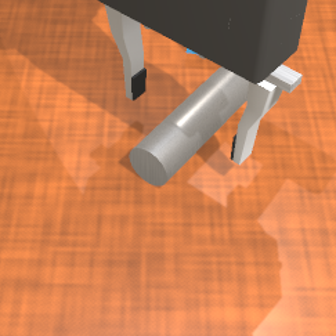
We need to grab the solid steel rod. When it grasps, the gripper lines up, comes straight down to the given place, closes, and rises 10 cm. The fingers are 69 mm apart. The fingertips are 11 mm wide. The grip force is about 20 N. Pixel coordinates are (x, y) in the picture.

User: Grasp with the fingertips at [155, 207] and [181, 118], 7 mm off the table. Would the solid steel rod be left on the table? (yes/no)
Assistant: yes
